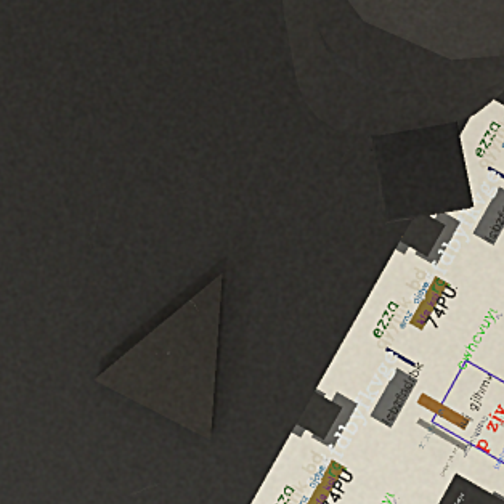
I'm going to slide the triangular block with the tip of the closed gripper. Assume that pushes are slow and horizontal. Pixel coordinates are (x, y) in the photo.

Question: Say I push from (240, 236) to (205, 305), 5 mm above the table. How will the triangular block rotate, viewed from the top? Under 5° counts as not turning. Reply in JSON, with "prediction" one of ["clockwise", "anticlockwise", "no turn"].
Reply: {"prediction": "no turn"}

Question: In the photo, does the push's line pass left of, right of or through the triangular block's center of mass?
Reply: Through it

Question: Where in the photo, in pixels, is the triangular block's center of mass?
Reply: (175, 364)

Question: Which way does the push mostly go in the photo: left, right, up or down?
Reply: down
